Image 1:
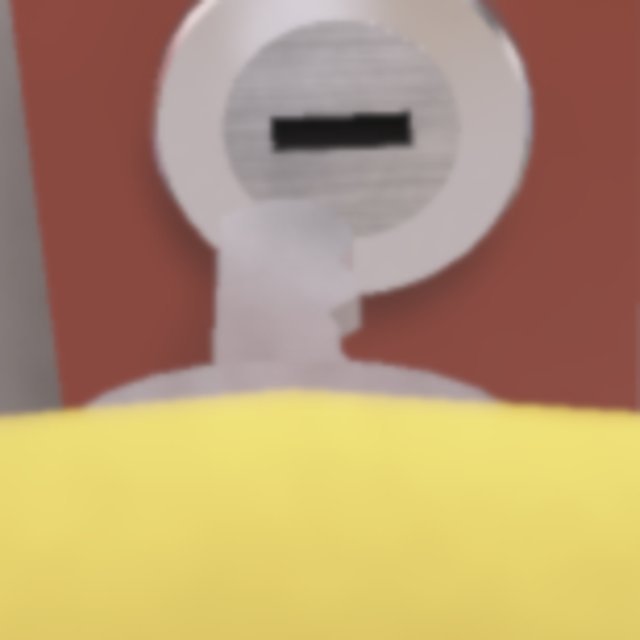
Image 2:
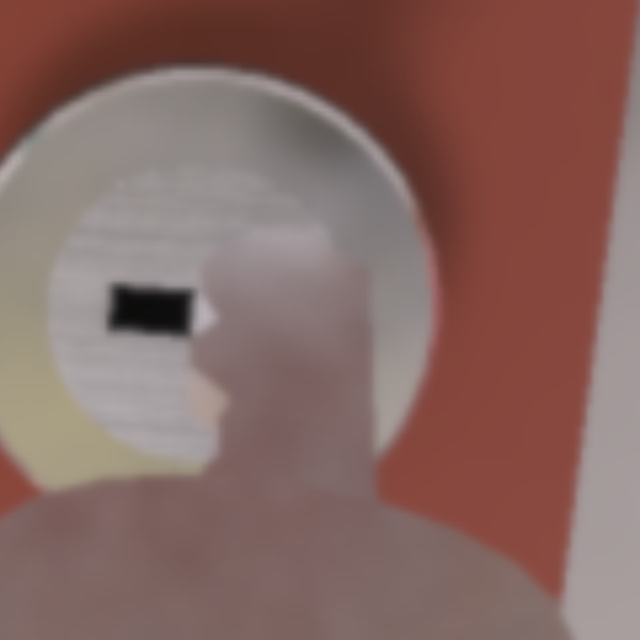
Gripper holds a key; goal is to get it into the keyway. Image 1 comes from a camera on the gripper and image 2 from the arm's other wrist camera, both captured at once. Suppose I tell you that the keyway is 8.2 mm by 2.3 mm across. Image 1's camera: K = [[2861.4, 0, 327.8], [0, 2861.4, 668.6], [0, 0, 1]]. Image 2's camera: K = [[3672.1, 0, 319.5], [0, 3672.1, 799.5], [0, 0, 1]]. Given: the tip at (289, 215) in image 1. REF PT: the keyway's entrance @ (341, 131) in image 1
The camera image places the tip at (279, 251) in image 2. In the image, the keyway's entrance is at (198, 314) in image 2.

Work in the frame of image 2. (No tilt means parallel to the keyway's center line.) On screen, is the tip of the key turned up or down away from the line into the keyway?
up

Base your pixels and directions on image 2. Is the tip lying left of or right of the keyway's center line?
right

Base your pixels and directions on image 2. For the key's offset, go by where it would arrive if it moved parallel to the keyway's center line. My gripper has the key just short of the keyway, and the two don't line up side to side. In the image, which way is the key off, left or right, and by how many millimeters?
Right, 3.5 mm

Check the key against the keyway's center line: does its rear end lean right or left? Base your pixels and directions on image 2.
left

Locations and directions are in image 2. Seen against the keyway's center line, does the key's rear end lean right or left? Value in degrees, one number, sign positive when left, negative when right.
4

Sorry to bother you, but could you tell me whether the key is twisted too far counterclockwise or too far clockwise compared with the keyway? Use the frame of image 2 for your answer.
Clockwise

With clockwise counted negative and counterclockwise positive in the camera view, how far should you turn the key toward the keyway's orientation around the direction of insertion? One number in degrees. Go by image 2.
+3°

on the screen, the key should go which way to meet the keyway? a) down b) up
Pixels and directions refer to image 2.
a
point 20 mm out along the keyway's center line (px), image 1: (332, 298)
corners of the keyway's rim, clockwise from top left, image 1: (269, 116), (411, 110), (413, 147), (272, 152)
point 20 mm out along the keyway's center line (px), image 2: (217, 434)
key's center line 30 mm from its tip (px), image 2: (272, 547)
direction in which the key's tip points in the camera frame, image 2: [0.00, -0.50, 0.87]
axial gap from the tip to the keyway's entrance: 2.7 mm
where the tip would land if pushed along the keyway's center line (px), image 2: (276, 237)
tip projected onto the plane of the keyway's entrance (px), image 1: (291, 193)
